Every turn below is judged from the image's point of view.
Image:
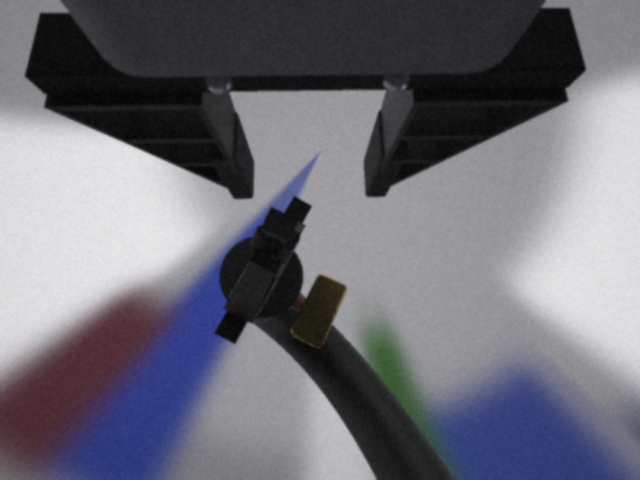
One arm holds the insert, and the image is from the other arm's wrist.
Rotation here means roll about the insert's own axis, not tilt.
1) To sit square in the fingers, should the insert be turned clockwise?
Yes
